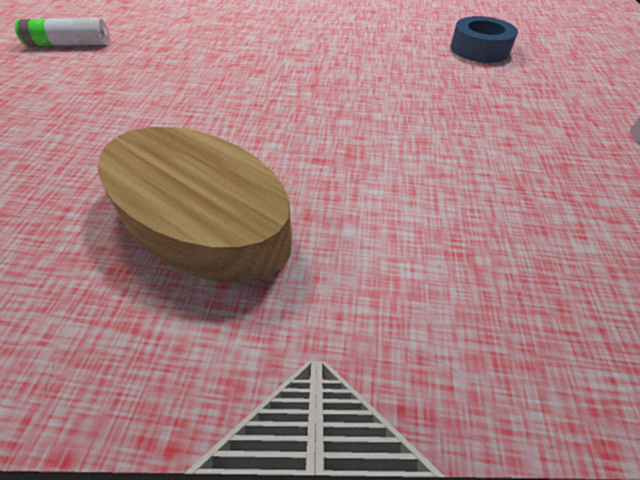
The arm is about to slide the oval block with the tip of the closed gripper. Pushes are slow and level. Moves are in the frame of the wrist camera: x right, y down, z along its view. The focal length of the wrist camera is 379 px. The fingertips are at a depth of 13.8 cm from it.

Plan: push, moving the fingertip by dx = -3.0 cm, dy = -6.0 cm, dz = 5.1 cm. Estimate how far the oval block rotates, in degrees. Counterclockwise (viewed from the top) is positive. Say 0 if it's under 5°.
12
